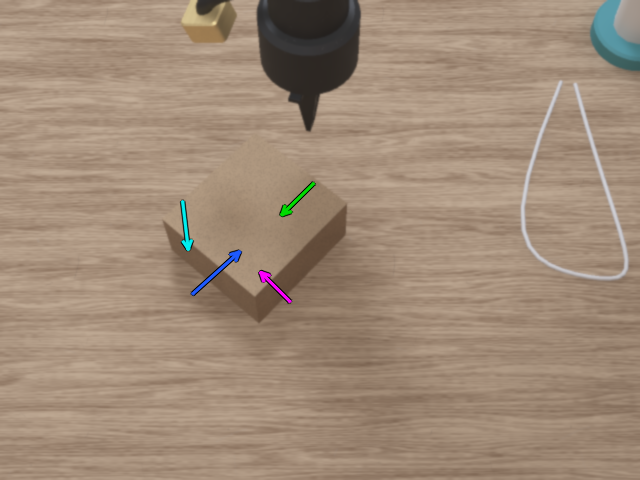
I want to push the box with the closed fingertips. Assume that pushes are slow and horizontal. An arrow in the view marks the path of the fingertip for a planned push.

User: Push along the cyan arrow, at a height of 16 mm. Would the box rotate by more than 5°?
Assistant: Yes
